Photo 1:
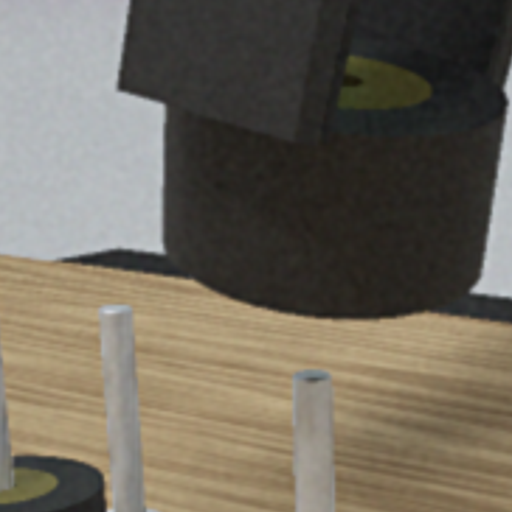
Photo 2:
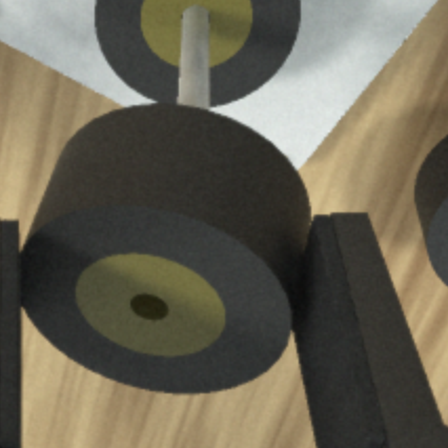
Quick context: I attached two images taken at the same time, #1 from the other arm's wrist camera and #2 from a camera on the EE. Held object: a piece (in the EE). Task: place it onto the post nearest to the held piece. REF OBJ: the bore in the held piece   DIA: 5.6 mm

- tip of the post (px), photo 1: (312, 373)
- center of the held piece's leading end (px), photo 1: (324, 253)
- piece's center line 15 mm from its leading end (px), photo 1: (334, 134)
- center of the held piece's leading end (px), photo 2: (179, 201)
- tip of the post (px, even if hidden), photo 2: (192, 133)
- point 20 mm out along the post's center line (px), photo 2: (190, 201)
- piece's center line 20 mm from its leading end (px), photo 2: (151, 298)
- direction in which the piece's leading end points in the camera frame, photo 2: [0.28, -0.72, 0.63]
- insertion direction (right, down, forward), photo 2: [0.13, -0.60, 0.79]
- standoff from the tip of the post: 15.9 mm
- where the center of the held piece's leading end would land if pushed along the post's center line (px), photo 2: (182, 148)
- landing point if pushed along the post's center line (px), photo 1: (326, 378)
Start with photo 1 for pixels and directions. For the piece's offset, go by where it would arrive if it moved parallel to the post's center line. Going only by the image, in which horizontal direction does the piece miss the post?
Rightward
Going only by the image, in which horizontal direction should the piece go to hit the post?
Leftward
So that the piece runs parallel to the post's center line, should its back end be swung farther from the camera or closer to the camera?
farther
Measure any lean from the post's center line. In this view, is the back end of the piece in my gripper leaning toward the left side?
No
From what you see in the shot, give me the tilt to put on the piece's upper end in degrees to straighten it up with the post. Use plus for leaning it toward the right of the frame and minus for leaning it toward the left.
-5.6°
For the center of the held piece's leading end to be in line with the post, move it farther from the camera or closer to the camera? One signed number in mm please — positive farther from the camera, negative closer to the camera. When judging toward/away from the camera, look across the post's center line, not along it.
2.6
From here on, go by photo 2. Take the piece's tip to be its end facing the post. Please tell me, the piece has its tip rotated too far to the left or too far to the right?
Too far to the right.
